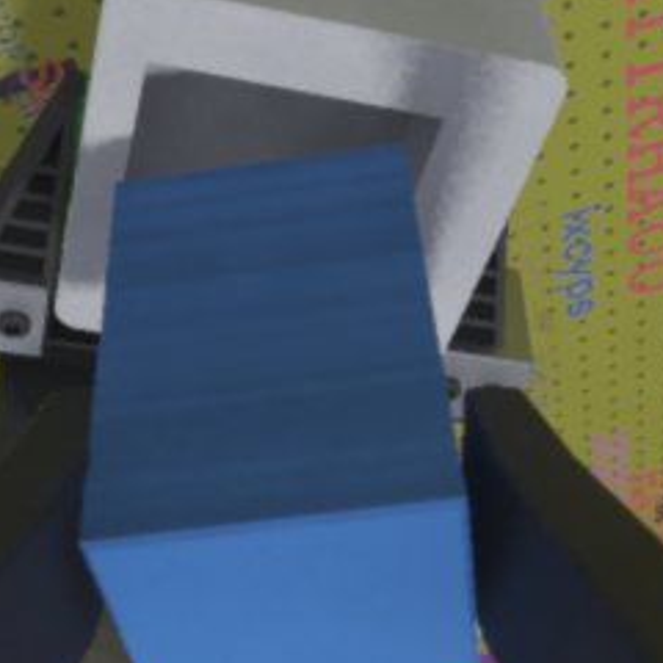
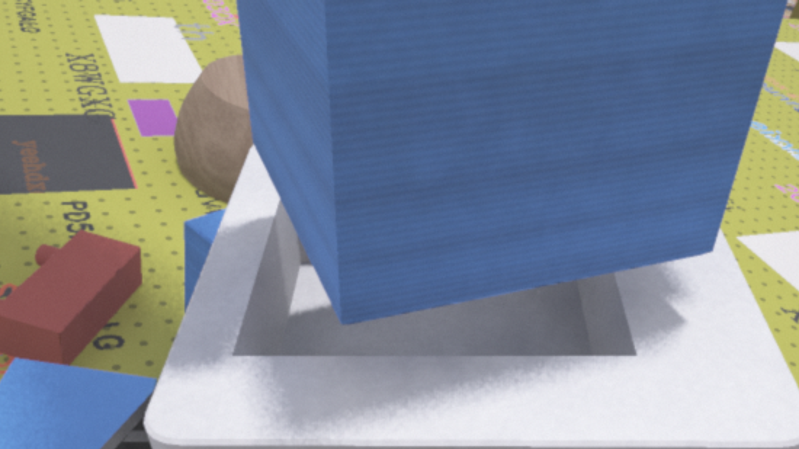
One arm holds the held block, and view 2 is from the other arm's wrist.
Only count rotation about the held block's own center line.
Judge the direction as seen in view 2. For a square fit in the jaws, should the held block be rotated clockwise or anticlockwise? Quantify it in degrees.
clockwise, 8 degrees

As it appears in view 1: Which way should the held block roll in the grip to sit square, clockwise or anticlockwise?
clockwise

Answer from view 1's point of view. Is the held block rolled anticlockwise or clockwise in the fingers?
anticlockwise

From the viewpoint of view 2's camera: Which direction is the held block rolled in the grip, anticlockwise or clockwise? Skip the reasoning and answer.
anticlockwise
